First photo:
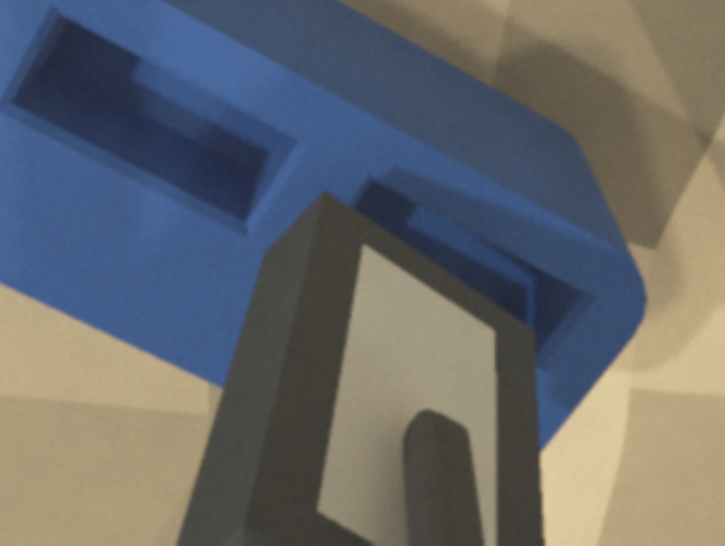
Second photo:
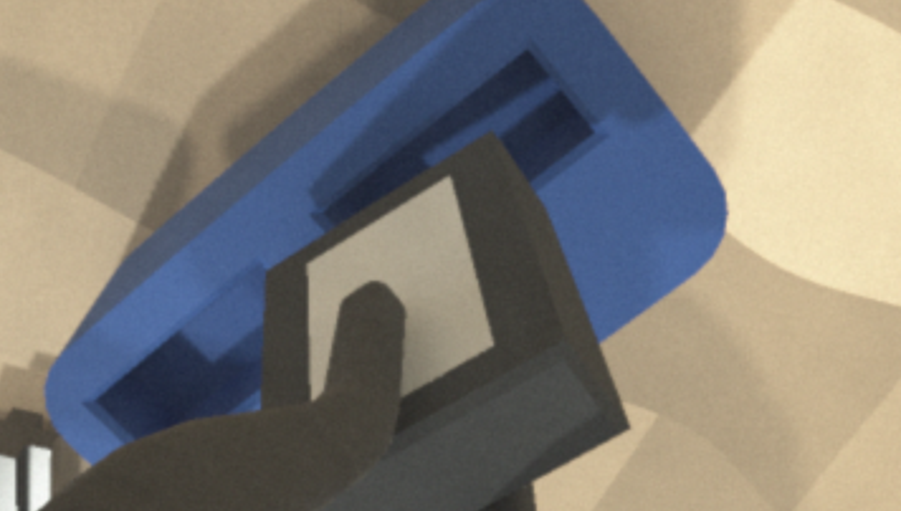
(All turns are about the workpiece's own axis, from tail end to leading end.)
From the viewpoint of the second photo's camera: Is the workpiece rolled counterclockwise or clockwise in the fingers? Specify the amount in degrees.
Clockwise, 4°
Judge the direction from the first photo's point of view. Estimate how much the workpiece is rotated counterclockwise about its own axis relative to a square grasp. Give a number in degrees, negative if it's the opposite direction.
-4
